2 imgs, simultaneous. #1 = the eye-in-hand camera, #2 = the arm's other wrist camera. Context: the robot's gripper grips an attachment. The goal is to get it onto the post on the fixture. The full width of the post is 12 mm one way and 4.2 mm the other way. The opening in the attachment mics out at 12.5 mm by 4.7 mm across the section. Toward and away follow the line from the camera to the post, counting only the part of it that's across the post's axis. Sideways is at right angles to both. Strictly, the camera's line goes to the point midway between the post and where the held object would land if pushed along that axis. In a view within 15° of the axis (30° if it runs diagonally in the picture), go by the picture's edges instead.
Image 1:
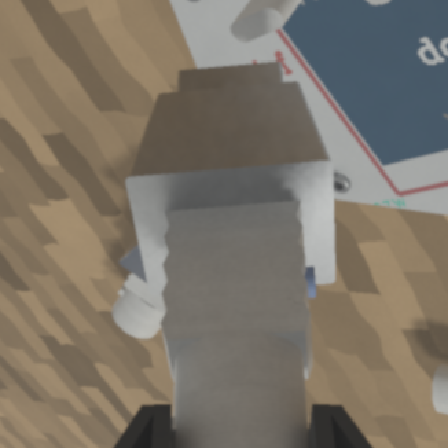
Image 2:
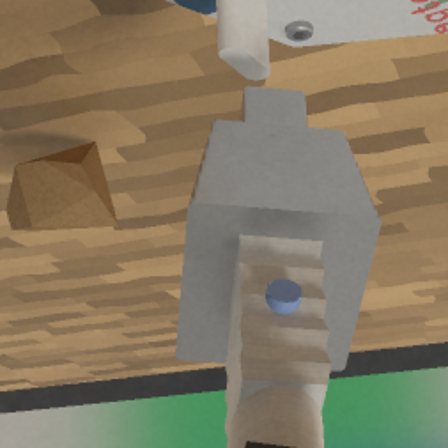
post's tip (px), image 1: (256,25)
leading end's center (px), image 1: (231,87)
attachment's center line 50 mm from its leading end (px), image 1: (237,313)
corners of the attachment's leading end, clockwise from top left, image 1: (177,69), (281,59), (284,105), (184,114)
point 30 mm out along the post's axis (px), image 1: (167,144)
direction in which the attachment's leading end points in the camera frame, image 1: [0.00, -0.76, 0.65]
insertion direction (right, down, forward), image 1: [0.48, -0.75, 0.45]
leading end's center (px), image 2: (268,135)
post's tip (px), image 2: (244,64)
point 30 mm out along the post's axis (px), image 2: (253,250)
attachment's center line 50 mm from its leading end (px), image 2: (274,380)
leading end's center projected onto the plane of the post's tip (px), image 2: (264,59)
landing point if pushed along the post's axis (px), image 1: (266,41)

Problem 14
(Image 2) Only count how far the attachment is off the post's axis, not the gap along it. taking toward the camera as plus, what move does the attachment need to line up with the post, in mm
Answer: -1 mm

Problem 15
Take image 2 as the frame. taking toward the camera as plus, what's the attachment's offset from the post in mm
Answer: +1 mm

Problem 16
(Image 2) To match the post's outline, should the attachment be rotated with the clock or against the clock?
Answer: against

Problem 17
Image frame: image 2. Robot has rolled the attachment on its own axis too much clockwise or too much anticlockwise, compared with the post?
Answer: clockwise

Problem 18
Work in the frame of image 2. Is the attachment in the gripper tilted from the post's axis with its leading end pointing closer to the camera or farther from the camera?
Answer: farther

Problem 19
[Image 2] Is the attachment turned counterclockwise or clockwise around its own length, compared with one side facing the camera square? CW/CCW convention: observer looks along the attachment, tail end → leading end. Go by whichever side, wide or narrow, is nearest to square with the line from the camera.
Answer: clockwise

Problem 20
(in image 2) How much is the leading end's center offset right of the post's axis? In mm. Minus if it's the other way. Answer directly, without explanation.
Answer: +3
